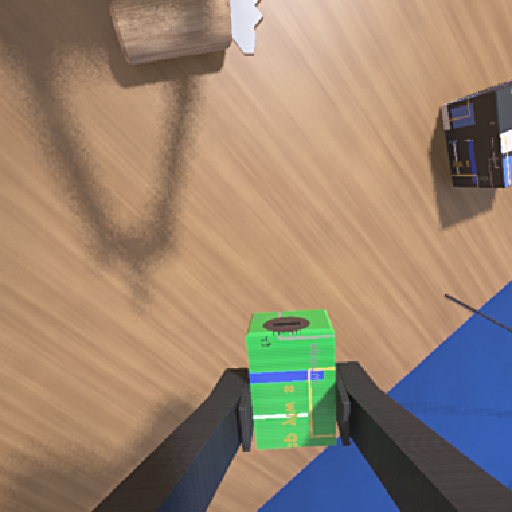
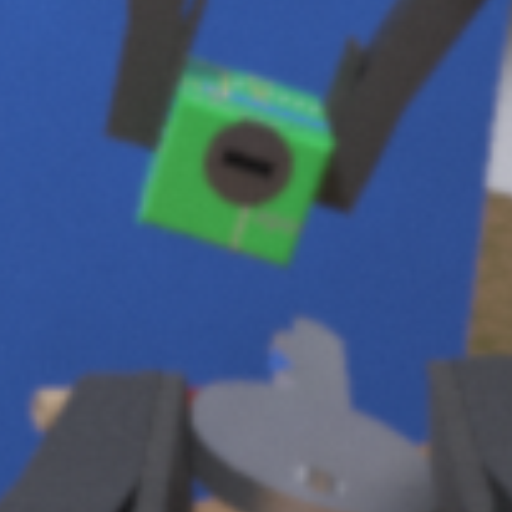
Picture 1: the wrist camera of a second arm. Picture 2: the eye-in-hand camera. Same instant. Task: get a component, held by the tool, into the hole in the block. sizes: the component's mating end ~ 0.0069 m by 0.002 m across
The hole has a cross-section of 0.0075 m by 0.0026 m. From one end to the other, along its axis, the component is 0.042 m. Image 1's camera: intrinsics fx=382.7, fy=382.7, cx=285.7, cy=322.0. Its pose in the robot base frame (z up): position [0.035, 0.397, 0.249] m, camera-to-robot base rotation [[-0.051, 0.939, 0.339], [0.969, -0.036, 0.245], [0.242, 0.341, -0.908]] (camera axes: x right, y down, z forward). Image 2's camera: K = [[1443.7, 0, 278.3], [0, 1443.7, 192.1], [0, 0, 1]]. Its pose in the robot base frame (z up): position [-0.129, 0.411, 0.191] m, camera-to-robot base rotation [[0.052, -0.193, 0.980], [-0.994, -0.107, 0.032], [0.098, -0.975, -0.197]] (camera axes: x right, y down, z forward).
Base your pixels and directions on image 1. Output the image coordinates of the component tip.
(249, 54)
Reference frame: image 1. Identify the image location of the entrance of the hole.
(286, 324)
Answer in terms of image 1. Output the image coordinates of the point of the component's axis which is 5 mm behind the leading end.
(248, 27)
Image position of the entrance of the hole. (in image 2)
(248, 164)
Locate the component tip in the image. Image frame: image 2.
(304, 329)
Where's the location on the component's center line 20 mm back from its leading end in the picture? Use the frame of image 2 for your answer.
(308, 406)
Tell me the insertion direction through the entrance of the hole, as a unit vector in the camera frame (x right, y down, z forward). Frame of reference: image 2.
[-0.04, -0.26, 0.97]
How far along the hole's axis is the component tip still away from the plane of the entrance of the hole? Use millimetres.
62.9 mm
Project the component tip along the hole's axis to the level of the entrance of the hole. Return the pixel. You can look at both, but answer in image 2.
(279, 174)
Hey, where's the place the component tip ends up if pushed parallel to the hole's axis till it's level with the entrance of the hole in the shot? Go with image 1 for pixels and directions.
(269, 324)
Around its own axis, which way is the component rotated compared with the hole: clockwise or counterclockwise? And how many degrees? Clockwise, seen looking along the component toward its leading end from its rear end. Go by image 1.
1° counterclockwise
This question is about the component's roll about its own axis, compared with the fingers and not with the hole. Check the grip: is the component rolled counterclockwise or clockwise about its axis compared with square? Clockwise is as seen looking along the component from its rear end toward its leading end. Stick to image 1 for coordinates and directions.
Clockwise
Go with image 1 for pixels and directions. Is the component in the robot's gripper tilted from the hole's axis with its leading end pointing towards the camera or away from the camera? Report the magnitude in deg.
0°
